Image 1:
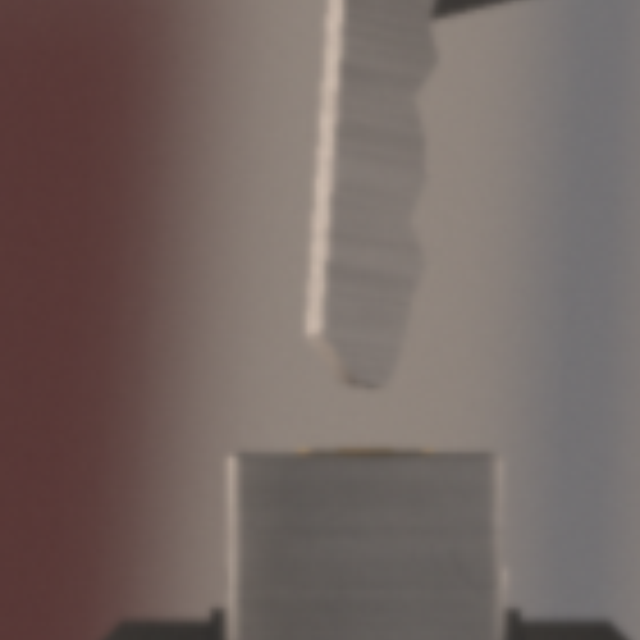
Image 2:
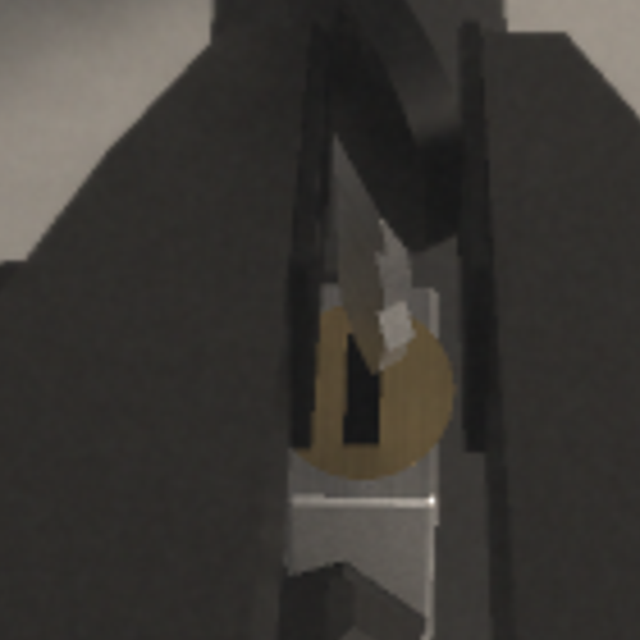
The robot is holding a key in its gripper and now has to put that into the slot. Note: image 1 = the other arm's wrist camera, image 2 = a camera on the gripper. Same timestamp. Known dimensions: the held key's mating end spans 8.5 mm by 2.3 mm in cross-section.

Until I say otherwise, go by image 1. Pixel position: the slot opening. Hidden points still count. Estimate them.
(365, 461)
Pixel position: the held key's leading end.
(364, 384)
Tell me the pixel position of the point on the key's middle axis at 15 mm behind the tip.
(377, 173)
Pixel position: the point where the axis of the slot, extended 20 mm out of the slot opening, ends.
(365, 174)
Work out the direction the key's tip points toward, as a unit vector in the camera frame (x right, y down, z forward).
[-0.06, 0.95, -0.30]
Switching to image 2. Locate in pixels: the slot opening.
(362, 388)
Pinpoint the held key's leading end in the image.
(378, 353)
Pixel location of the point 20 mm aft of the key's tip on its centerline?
(376, 227)
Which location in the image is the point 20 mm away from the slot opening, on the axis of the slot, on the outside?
(362, 253)
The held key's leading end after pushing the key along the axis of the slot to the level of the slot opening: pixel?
(377, 387)
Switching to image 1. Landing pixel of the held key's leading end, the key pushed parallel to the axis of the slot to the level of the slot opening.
(364, 463)
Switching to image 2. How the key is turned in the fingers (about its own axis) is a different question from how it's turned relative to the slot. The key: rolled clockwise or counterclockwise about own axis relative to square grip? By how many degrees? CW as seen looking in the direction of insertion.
counterclockwise, 29°
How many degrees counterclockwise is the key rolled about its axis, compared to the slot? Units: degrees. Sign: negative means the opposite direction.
29
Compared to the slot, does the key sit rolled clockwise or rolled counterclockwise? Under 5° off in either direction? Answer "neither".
counterclockwise
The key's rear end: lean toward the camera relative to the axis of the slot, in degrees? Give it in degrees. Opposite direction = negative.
3
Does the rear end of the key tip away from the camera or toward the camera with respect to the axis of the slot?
toward
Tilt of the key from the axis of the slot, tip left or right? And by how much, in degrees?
right, 1°
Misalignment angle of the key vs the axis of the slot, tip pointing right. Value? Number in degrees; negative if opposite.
1
